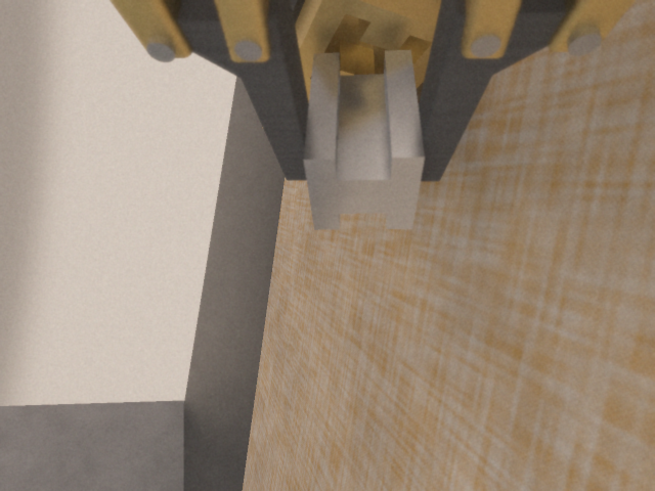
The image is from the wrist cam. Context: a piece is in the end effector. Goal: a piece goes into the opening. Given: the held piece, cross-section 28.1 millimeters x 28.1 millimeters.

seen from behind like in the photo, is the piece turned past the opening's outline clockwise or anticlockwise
anticlockwise
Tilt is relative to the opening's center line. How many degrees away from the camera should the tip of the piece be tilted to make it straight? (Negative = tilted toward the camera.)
-17.0°
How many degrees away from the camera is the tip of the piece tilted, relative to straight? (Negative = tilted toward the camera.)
17.0°
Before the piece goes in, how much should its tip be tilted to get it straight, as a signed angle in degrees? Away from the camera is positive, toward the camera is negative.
-17.0°
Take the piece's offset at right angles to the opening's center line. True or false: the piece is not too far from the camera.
False
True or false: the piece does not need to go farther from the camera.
True
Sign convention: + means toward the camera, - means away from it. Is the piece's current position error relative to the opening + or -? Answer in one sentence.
The error is -.
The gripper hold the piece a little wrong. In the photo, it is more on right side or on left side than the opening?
Left side
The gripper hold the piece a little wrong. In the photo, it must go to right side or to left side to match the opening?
Right side
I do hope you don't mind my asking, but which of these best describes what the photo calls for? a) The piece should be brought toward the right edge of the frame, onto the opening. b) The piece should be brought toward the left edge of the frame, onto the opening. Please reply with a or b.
a
